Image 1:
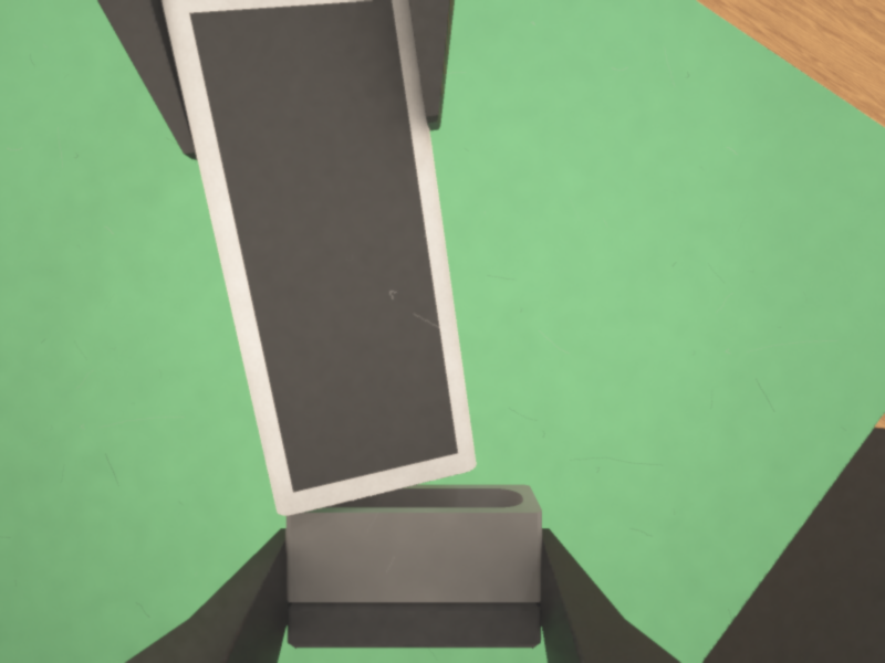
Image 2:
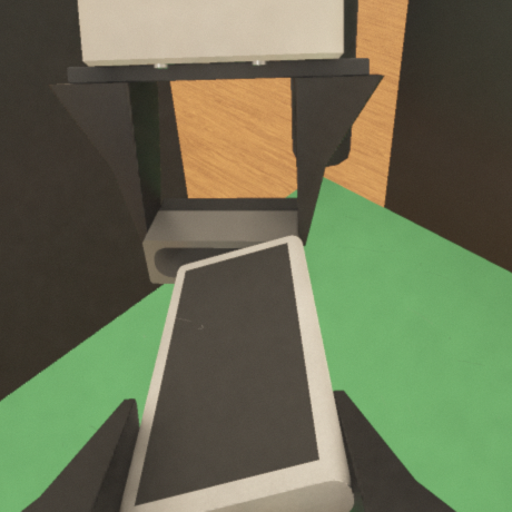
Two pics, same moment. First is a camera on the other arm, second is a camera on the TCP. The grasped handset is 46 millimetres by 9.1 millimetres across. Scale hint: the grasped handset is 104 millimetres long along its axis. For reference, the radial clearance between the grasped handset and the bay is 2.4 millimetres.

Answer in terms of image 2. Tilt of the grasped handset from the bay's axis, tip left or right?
Left
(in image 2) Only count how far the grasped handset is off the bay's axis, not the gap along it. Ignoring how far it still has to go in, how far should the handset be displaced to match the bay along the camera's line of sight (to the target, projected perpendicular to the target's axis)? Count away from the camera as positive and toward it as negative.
+6.7 mm
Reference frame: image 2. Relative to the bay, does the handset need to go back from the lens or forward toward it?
Back from the lens, 6.7 mm.
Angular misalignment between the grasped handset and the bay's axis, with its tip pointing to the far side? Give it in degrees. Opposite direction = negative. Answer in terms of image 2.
12
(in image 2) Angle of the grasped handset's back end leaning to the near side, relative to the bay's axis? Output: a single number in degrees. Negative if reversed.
12
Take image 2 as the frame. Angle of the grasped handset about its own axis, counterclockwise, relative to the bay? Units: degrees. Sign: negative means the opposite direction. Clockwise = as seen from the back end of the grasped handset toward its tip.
13
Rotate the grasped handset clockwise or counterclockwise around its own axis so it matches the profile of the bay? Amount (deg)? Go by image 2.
Clockwise, 13 degrees
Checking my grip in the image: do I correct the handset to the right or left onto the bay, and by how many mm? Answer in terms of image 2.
Left, 6.5 mm
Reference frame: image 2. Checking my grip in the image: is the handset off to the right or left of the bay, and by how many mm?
Right, 6.5 mm
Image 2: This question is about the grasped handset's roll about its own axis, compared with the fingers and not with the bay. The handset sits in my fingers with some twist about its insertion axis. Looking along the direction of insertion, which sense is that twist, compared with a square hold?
Counterclockwise
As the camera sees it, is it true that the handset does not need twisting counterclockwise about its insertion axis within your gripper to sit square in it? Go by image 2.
Yes
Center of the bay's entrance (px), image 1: [415, 497]
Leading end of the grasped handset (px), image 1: [379, 484]
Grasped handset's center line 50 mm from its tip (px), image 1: [340, 268]
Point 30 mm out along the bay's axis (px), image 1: [415, 371]
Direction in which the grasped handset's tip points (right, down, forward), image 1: [0.14, 0.97, 0.21]
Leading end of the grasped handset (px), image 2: [240, 261]
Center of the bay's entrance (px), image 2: [221, 263]
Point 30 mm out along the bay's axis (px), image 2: [205, 320]
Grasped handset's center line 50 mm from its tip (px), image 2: [237, 346]
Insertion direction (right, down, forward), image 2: [0.10, -0.49, 0.86]
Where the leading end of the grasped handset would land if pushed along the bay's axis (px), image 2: [242, 253]
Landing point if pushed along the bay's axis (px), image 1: [379, 504]
